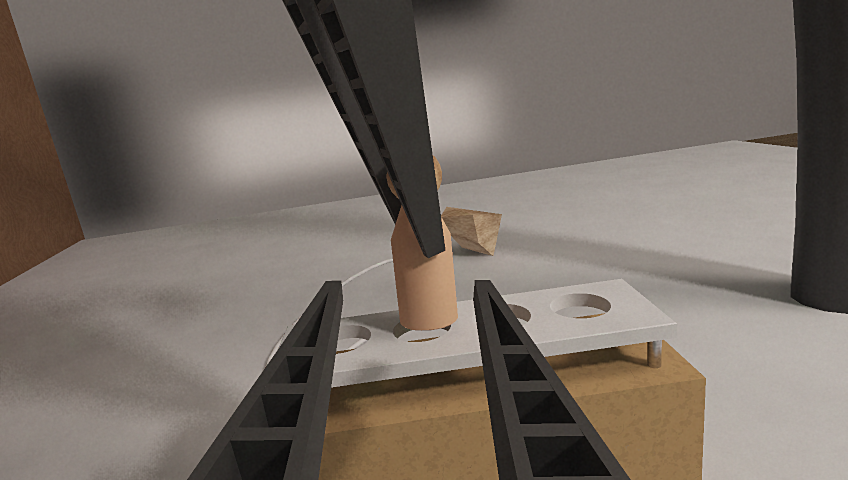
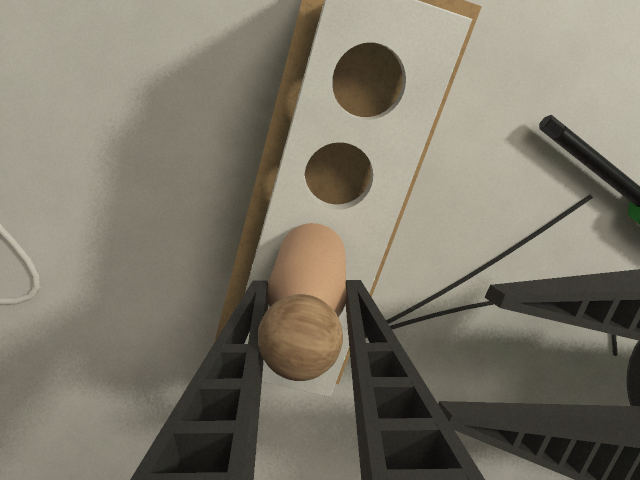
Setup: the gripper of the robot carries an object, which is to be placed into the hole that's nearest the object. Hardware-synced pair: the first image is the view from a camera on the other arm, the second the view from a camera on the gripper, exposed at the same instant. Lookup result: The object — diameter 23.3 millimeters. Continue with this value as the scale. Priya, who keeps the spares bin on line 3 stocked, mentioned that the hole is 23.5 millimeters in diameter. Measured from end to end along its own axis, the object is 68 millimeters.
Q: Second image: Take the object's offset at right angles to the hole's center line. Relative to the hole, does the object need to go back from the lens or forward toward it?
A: Back from the lens, 3.4 mm.
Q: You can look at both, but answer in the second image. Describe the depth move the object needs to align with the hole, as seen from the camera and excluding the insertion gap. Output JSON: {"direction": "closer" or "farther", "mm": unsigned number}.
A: {"direction": "farther", "mm": 3.4}
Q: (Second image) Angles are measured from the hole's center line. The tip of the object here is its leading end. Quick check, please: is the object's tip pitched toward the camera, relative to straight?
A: No
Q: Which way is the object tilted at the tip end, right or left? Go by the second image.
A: Right
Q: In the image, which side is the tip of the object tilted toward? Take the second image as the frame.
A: Right
